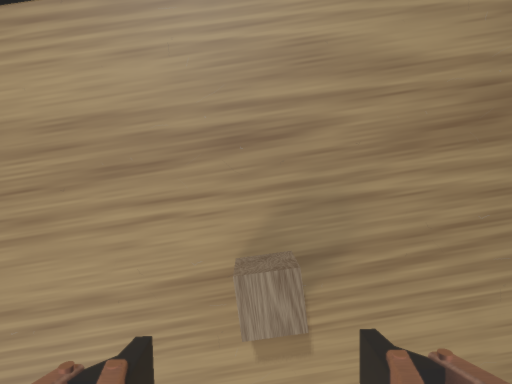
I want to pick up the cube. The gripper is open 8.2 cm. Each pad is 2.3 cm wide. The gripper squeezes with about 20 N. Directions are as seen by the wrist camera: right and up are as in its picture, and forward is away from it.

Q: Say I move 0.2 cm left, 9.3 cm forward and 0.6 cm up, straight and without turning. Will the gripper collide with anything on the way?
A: No.

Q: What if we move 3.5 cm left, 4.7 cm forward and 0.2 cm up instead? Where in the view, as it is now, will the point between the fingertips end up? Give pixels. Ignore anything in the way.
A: (191, 311)

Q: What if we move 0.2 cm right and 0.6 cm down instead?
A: (261, 375)

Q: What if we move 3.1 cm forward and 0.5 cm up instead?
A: (256, 317)

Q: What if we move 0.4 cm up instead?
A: (257, 349)

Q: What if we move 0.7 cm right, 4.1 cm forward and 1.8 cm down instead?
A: (269, 353)

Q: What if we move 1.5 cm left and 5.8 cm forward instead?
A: (231, 307)

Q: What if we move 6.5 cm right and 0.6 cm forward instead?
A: (414, 352)
